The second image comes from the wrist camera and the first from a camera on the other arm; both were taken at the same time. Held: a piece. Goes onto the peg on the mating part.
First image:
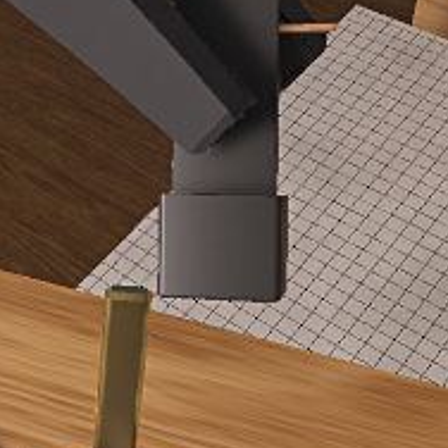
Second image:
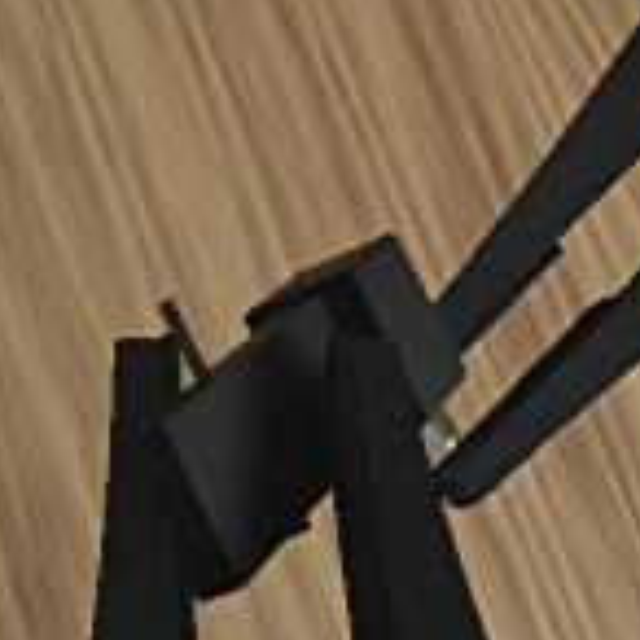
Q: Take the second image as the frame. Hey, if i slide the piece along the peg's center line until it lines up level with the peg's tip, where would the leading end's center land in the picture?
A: (381, 325)
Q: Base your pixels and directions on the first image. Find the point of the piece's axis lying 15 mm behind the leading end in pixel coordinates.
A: (225, 145)
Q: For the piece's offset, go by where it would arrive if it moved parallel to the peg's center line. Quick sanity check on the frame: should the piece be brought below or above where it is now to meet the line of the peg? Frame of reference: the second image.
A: Below
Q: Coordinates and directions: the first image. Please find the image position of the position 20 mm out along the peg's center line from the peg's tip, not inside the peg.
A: (144, 118)
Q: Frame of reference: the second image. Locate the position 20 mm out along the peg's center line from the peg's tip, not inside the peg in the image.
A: (380, 505)
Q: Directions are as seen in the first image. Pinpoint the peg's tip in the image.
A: (129, 289)
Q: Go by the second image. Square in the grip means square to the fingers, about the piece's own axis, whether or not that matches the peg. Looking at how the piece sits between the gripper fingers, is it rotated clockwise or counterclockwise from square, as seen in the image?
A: Counterclockwise
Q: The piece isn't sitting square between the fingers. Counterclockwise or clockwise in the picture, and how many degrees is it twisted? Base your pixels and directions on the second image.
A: Counterclockwise, 30°
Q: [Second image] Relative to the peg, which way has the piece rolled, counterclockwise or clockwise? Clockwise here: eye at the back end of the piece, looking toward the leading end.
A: clockwise
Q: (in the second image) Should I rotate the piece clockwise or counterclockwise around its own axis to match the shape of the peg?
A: counterclockwise
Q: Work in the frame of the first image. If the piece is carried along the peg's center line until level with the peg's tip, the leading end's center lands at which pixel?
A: (218, 331)
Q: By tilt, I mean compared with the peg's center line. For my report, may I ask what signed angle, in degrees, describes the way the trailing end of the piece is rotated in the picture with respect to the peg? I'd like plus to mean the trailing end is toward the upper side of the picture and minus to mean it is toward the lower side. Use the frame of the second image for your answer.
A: -18°
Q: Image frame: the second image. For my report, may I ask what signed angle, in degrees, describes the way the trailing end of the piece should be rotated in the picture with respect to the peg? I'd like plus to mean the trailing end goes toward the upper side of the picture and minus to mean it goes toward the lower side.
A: +18°
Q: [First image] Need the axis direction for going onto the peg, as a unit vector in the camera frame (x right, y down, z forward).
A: [-0.04, 0.90, 0.44]
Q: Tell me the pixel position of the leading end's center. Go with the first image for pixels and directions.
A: (223, 295)
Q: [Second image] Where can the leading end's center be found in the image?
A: (379, 324)
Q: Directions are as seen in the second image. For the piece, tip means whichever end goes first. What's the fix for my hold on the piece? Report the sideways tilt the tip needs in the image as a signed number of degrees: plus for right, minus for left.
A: -17°
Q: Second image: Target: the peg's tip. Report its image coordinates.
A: (389, 483)
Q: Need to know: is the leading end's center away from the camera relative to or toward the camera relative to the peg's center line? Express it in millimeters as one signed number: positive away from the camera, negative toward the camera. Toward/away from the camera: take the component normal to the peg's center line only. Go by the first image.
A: -6
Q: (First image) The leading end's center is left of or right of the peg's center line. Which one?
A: right
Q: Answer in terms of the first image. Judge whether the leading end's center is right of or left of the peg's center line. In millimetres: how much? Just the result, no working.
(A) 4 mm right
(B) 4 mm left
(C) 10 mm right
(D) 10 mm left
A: C
